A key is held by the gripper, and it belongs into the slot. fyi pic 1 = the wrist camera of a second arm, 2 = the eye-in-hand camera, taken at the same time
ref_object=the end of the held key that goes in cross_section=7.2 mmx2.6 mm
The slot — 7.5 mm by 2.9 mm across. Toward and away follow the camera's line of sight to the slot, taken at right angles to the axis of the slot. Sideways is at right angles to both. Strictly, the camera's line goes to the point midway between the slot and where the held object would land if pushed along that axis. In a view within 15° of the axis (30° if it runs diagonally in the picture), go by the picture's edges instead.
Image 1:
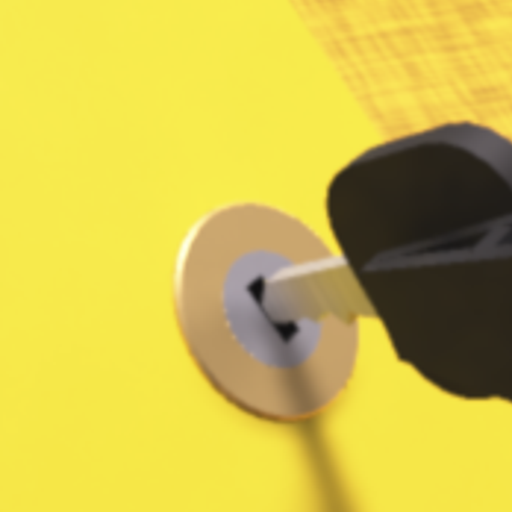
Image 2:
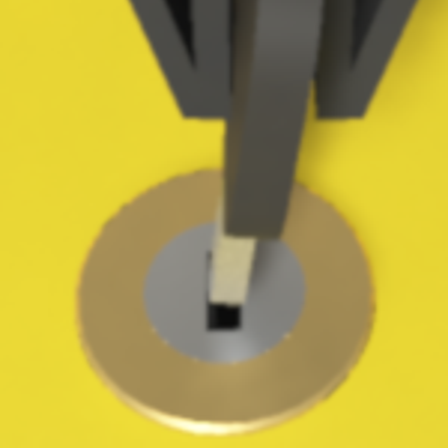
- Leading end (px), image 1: (274, 307)
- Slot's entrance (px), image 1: (273, 309)
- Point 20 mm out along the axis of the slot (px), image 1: (389, 250)
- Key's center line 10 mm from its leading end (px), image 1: (329, 296)
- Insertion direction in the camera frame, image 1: [-0.61, 0.16, 0.78]
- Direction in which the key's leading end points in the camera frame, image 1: [-0.59, -0.02, 0.81]
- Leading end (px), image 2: (224, 288)
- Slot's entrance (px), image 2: (224, 290)
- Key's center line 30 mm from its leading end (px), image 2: (266, 21)
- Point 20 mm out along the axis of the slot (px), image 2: (210, 151)
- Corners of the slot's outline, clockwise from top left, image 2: (207, 250), (242, 250), (241, 330), (205, 331)
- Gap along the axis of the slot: 0.5 mm
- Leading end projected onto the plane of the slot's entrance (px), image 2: (225, 291)
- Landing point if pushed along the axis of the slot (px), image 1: (272, 308)
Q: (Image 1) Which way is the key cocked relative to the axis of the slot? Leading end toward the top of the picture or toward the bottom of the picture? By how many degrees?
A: Up, 9 deg
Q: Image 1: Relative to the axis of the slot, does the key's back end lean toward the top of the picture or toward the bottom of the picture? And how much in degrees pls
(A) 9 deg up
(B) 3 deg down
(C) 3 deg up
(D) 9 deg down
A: D
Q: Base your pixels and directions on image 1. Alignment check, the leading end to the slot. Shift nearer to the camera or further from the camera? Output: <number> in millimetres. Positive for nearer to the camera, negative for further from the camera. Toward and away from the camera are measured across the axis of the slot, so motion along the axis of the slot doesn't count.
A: 0.0
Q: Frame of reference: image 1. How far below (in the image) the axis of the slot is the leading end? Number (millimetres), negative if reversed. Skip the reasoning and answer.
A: -0.1
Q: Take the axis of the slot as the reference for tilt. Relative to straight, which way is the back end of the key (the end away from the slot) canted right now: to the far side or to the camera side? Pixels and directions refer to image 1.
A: Camera side
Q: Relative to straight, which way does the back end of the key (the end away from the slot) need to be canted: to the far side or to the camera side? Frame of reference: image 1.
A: Far side
